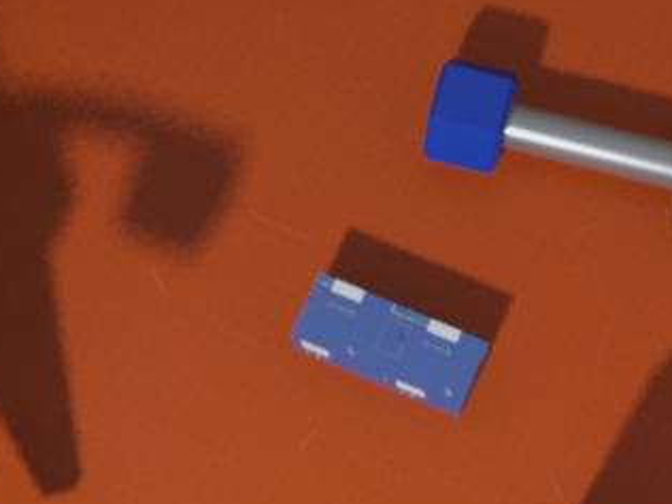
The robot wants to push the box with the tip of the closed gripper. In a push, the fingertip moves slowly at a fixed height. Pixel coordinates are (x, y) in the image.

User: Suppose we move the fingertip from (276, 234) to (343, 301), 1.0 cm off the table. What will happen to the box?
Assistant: It slides along with almost no turn.
